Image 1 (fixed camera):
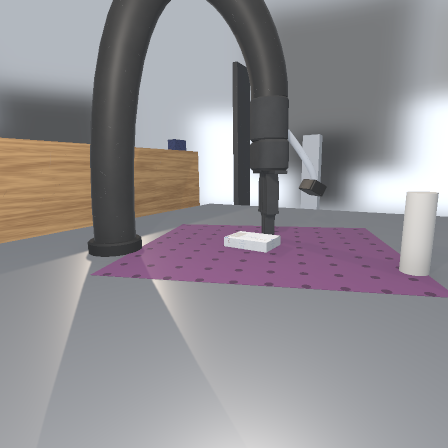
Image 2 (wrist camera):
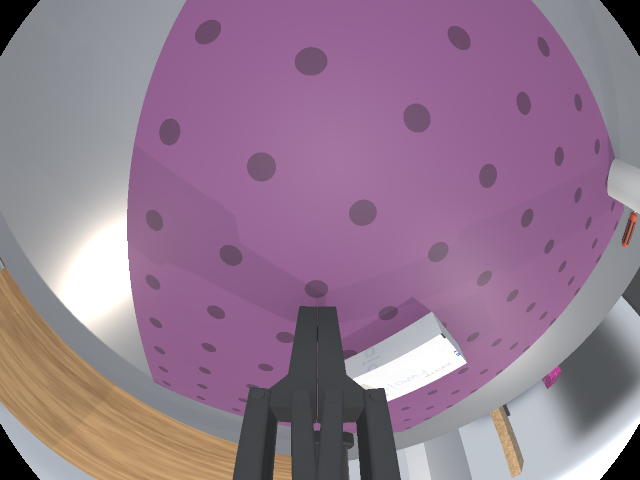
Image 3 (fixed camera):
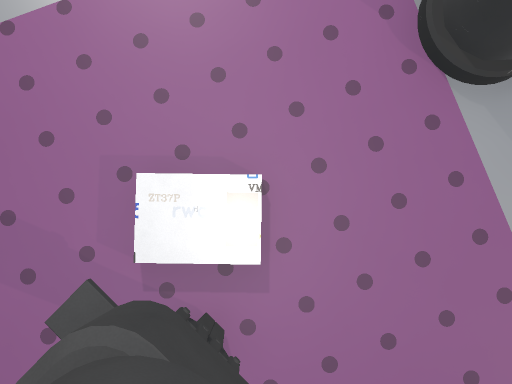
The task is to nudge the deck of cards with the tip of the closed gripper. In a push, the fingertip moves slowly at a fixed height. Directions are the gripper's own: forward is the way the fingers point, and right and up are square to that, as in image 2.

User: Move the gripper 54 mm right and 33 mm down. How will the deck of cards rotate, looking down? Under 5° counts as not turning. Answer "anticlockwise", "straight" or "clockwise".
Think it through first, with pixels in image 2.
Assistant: The push goes from (317, 320) to (401, 350).
In image 2, it goes mostly right.
The center of mass is at (398, 369). Projected to the push's height, it's at (397, 365).
The push's line passes above the center of mass.
Pushing right, above the center of mass, turns it clockwise.
Answer: clockwise
